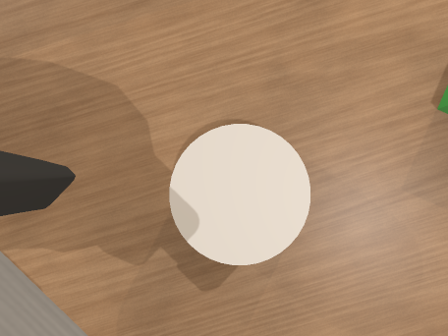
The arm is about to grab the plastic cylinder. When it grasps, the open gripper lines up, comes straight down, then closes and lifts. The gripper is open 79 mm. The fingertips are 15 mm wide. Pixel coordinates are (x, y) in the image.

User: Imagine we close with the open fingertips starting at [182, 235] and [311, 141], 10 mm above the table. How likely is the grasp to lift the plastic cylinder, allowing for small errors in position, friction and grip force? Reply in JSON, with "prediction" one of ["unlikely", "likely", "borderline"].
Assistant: {"prediction": "likely"}
